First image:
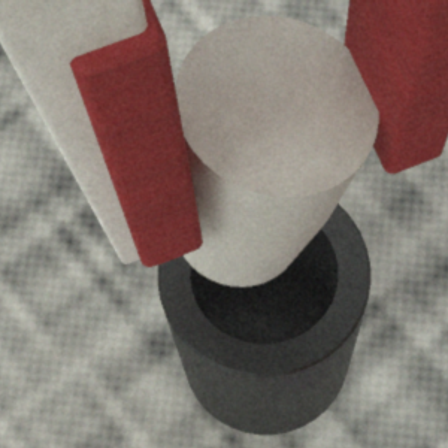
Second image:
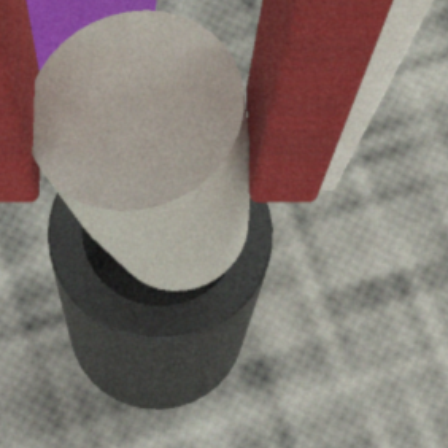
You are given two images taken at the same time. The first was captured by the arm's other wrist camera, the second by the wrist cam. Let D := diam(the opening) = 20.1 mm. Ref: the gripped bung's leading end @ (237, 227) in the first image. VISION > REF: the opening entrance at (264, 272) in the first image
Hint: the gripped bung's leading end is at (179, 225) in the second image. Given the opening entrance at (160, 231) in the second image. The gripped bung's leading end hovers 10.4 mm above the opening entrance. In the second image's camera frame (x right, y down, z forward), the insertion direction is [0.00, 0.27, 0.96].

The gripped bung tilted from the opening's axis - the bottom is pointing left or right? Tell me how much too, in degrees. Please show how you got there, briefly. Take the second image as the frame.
Bottom at (179, 225)
20 mm back along its center line: (149, 150)
If it were straight, that would be at (185, 151)
The difference has a component of 36.0 px left
At about 9.96 px/mm, that's 36.0 / 9.96 = 3.6 mm
Its upper end leans asin(3.6 / 20) = 10° that way, so its bottom points right
So: 10° right
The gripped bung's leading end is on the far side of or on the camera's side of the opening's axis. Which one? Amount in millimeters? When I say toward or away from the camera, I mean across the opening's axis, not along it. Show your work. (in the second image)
The second image: bottom at (179, 225), opening at (160, 231)
The first image: bottom at (237, 227), opening at (264, 272)
Let g be the gap along the axis, d the offset away from the second image's camera, and s the offset to the right in the second image
s ≈ 2.3 mm
In the second image it looks 0.7 mm out along the axis: 0.36 g + 0.93 d - 0.02 s = 0.7
In the first image it looks 5.8 mm out along the axis: 0.34 g - 0.9 d - 0.28 s = 5.8
Solving: g = 10.4 mm, d = -3.2 mm
So: 3.2 mm to the camera's side
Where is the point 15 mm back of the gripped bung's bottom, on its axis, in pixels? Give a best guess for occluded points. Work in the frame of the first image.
(256, 170)
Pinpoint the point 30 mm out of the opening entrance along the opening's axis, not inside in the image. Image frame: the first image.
(261, 177)
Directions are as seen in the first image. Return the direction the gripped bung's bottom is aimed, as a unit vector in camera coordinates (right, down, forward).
[-0.17, 0.31, 0.93]
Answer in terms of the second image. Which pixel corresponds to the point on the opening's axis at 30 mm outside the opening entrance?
(164, 123)
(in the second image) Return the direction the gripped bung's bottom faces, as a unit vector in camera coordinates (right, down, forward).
[0.18, 0.28, 0.94]
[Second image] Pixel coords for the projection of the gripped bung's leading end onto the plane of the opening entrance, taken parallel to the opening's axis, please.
(177, 256)
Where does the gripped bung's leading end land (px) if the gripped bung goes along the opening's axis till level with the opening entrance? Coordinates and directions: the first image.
(240, 256)
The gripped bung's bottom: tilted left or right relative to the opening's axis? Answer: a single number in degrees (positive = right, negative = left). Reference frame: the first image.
-10
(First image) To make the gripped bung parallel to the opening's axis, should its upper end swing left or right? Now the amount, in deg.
10° left
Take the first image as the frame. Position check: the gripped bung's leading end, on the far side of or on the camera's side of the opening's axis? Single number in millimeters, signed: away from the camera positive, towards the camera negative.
+2.5
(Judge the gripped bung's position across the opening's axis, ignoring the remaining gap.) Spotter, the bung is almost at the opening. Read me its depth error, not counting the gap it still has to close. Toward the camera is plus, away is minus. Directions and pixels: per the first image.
-2.5 mm
